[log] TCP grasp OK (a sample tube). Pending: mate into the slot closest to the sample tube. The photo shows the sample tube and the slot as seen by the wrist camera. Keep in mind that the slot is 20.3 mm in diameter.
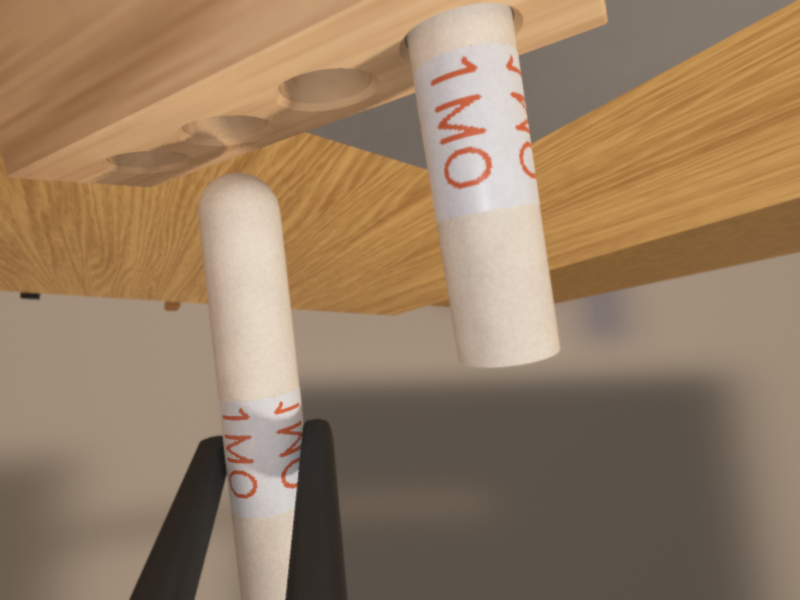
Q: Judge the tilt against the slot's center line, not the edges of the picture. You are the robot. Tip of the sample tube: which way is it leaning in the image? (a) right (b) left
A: a

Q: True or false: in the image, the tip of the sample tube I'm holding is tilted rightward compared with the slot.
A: True

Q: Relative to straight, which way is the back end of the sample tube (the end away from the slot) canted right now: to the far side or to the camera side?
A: Camera side
